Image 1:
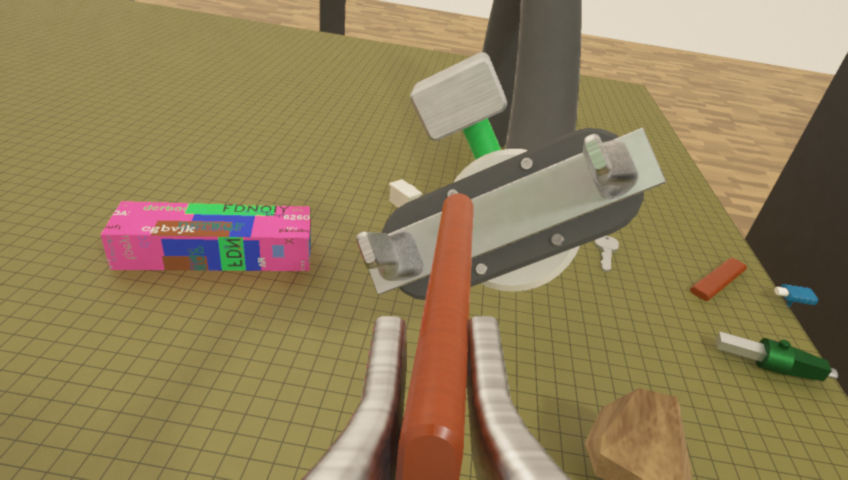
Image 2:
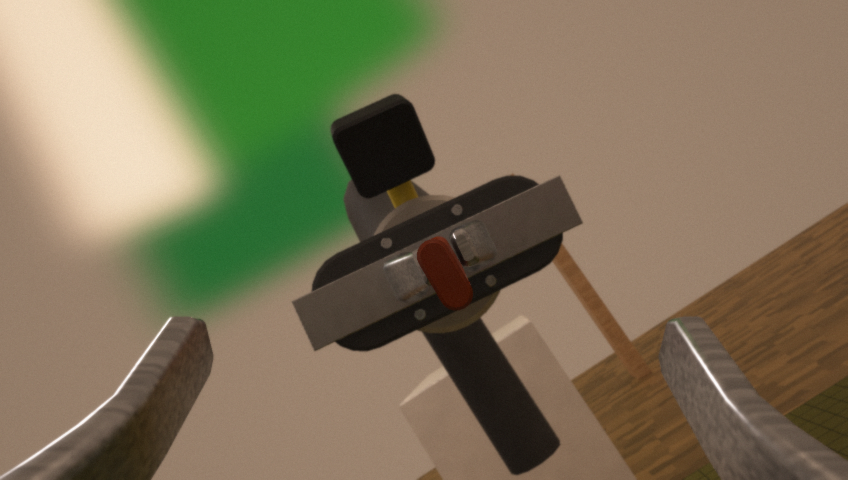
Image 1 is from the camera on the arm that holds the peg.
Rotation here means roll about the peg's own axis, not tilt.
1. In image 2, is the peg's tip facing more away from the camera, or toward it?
toward
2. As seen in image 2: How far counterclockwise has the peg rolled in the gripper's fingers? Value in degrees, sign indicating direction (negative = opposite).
5
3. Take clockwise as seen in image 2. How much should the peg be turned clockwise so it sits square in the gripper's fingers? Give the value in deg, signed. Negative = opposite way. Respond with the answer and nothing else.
5
